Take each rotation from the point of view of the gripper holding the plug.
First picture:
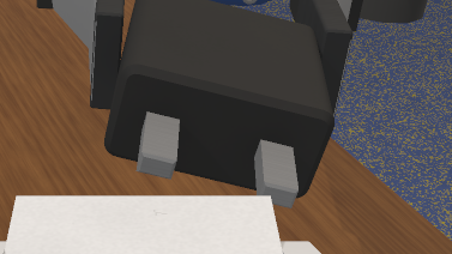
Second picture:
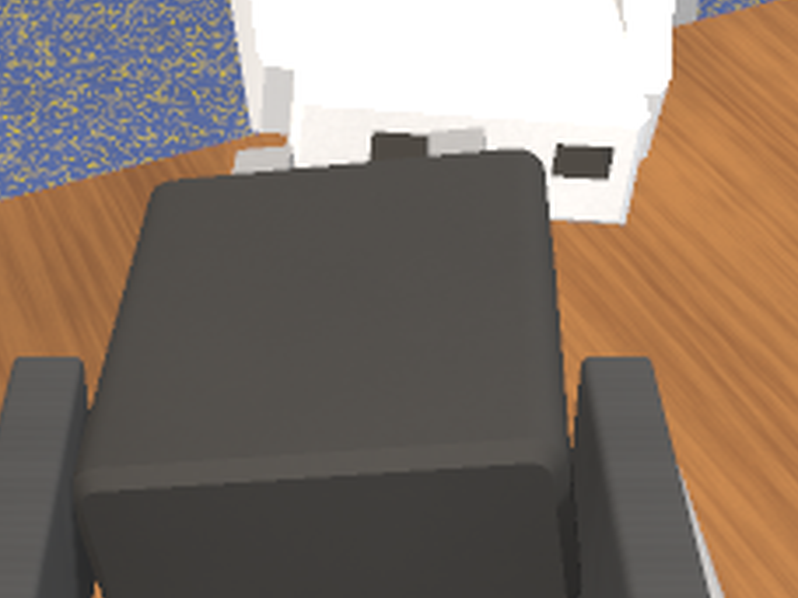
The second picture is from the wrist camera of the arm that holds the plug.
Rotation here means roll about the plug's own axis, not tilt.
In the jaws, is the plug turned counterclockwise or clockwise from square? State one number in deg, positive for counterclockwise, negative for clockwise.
8.9
